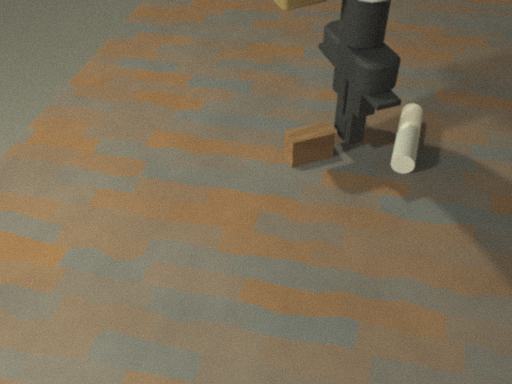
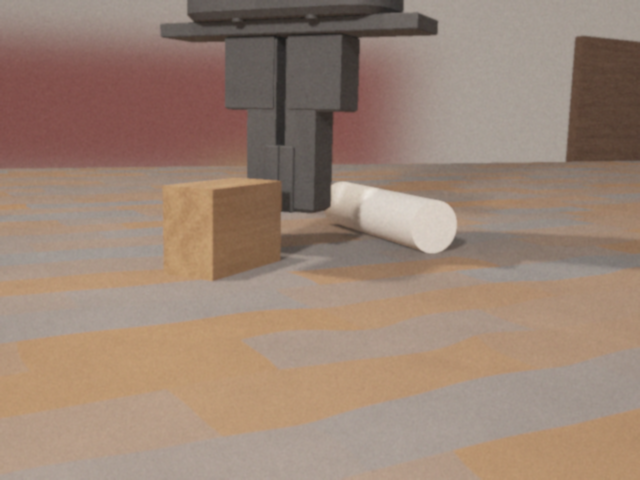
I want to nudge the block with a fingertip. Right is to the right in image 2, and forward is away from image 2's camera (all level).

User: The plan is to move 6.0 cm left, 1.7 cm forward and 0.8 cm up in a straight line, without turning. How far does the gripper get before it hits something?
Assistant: All the way
